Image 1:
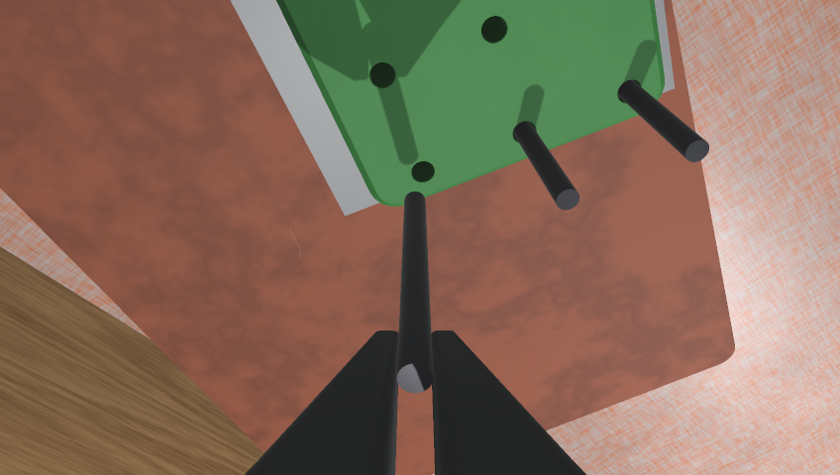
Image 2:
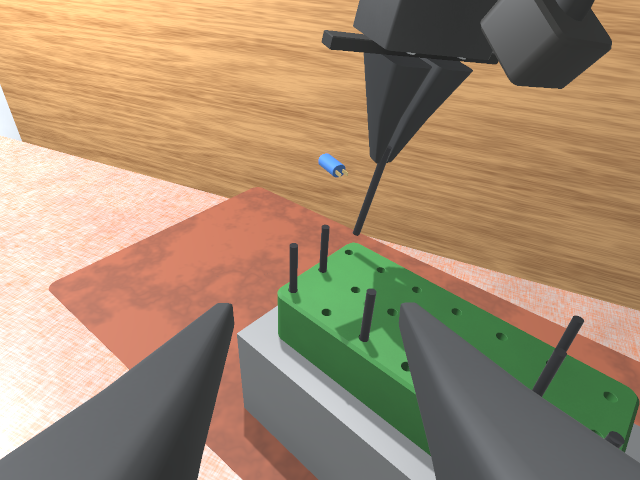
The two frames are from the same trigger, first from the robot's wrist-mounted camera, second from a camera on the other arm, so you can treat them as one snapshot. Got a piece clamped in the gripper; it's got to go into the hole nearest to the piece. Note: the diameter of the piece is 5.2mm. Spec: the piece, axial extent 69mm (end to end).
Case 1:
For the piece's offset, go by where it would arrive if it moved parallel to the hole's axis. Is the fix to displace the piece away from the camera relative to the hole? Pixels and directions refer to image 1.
Yes
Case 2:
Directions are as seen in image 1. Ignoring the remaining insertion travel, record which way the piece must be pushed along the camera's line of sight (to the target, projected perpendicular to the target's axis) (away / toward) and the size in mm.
Away, 1.4 mm
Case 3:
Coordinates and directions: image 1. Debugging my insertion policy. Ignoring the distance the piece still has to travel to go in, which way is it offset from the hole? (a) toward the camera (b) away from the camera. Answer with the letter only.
a
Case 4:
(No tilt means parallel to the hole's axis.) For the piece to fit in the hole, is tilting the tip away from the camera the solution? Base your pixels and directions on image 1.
No
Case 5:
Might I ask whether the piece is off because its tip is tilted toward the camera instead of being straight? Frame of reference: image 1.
No
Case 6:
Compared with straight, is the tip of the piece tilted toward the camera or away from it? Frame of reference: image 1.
The tip is tilted 10° away from the camera.
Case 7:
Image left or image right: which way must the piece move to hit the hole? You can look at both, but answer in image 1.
Image right
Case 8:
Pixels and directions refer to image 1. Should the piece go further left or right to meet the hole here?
right
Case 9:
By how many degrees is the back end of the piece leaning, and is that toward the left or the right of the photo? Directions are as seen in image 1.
5°, toward the left.
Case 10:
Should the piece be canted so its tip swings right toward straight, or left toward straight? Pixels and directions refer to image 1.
Left
